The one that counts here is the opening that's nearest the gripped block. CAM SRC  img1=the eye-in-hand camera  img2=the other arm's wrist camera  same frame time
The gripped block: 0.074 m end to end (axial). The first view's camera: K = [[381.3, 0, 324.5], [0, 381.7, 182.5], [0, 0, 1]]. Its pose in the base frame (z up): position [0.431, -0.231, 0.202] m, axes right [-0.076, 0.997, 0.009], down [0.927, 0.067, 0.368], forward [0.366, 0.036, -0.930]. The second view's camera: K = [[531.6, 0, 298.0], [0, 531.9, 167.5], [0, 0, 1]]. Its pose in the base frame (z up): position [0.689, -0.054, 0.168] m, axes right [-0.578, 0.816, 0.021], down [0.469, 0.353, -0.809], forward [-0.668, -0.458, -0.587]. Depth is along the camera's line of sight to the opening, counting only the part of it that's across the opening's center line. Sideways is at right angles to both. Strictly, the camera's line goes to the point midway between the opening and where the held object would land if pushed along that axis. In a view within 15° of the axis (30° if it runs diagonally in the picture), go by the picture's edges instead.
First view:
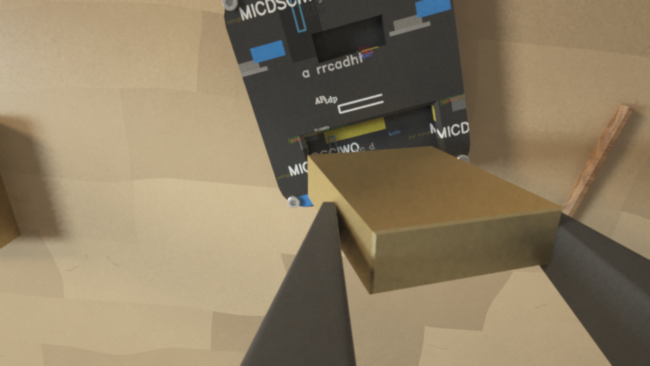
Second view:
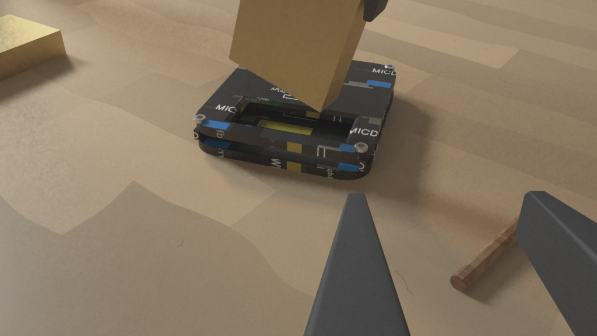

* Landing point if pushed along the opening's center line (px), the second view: (282, 118)
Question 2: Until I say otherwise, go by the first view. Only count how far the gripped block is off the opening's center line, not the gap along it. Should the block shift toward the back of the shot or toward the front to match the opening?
Toward the front
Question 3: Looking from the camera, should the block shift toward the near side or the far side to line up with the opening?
Near side
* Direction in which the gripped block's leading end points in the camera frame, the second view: [-0.25, 0.72, 0.65]
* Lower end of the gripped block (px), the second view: (282, 79)
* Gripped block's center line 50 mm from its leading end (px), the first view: (427, 215)
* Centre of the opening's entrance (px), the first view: (373, 146)
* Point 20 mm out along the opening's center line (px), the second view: (293, 85)
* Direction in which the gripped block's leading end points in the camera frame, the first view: [-0.26, -0.33, 0.91]
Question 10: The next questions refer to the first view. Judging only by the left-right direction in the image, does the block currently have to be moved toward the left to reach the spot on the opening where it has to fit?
No
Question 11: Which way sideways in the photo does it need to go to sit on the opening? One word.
right
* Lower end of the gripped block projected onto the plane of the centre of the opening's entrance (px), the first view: (365, 154)
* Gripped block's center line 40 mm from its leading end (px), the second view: (302, 10)
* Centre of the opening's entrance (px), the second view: (292, 117)
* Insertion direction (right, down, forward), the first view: [-0.01, -0.37, 0.93]
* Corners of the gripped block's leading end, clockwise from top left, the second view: (230, 59), (249, 49), (335, 99), (319, 112)
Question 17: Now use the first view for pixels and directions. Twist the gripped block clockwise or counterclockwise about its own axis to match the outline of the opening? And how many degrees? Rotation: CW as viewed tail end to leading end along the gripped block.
Counterclockwise, 15°
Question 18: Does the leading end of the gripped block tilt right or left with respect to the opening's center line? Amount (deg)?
Left, 14°
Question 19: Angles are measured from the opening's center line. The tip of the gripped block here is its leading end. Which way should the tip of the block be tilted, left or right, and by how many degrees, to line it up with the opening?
Right, 14 degrees
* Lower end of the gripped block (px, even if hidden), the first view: (370, 170)
